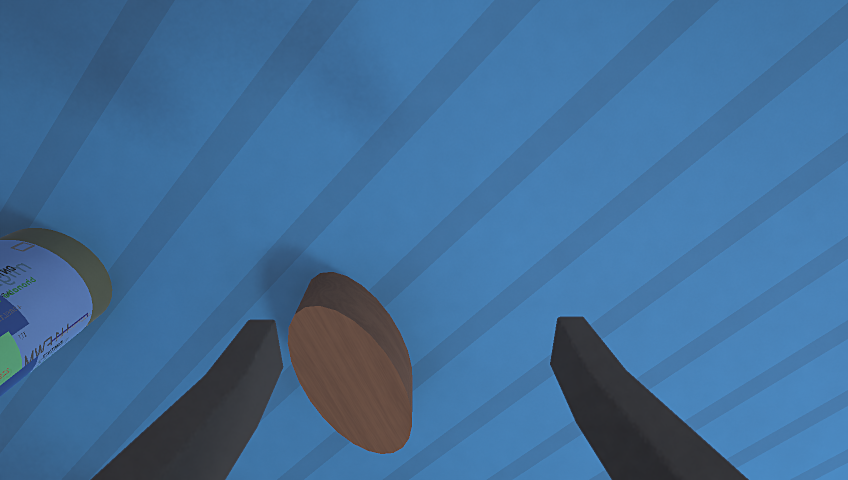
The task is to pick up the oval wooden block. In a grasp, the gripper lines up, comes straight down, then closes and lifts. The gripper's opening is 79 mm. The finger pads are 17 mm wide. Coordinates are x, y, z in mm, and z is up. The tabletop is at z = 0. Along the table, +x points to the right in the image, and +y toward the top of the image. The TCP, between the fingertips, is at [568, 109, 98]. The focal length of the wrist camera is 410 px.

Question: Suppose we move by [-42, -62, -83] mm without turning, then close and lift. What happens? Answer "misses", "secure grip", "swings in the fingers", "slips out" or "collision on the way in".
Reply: secure grip

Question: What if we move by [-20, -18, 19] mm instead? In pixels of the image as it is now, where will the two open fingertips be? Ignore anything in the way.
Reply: [189, 450] and [491, 445]
